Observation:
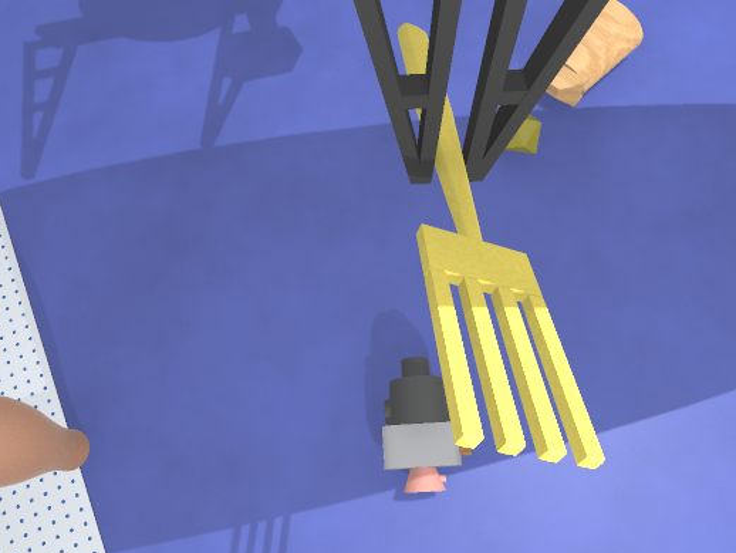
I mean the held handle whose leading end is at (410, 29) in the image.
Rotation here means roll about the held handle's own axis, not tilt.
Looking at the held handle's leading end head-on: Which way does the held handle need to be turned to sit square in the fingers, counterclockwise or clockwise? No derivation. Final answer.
clockwise
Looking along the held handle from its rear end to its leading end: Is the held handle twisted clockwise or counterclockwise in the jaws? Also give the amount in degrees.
clockwise, 22°
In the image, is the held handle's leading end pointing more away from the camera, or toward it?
away
